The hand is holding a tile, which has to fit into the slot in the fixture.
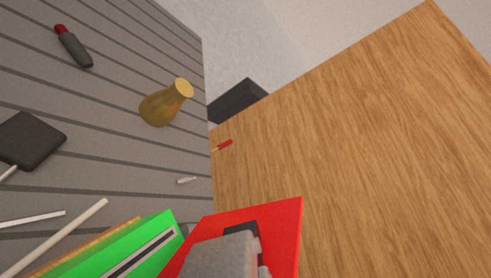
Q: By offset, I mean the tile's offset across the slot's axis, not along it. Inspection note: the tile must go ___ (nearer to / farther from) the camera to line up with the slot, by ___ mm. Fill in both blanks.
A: Nearer to, 7.2 mm
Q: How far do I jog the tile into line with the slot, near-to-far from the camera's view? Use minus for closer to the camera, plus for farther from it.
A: -7.2 mm
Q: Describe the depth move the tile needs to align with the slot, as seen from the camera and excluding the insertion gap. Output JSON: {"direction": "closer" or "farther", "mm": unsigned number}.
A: {"direction": "closer", "mm": 7.2}
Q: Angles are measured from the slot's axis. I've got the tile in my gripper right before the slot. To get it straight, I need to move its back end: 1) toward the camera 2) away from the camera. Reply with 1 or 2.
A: 1
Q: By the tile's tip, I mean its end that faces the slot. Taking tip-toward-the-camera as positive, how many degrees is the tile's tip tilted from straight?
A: 9.9 degrees
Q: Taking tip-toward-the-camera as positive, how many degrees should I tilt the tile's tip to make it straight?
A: -9.9 degrees
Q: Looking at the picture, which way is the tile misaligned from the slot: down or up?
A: Up
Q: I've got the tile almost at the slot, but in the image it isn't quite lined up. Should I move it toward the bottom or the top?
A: bottom
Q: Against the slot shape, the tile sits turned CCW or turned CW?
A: CCW
